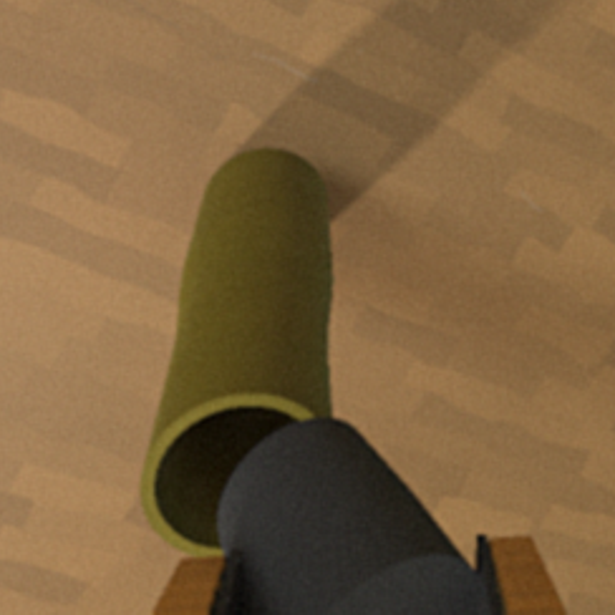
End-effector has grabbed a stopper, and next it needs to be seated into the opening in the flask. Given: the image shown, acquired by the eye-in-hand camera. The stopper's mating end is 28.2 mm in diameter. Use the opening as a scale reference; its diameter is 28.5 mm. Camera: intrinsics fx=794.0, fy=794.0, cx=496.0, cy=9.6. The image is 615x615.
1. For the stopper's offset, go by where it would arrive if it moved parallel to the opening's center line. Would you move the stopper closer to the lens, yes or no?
No
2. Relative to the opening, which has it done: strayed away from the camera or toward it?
toward
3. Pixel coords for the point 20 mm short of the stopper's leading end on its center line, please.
(345, 586)
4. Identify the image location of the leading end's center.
(297, 490)
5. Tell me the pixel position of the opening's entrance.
(240, 478)
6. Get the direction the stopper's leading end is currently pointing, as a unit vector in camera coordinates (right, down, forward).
[-0.54, -0.18, 0.82]
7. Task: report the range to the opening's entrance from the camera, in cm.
16.8 cm
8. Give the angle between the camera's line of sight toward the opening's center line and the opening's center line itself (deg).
40 deg
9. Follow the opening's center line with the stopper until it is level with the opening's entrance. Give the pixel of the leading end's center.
(297, 431)
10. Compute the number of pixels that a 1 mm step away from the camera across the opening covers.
5.0
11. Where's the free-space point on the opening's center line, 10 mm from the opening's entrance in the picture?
(236, 523)
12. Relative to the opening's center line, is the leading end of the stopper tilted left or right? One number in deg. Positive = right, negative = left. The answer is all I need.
-19
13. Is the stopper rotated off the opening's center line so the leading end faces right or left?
left
